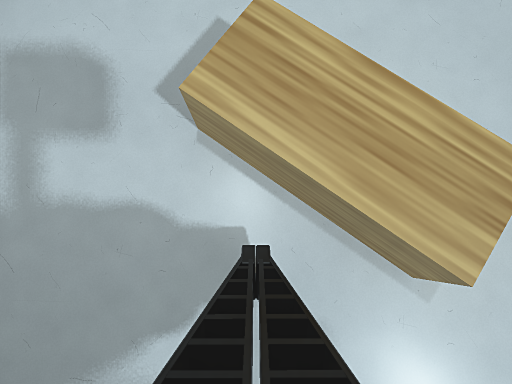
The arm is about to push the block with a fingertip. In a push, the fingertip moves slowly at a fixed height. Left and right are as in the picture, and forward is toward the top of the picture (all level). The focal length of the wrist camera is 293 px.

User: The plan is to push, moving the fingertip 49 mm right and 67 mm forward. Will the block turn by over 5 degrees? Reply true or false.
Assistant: false
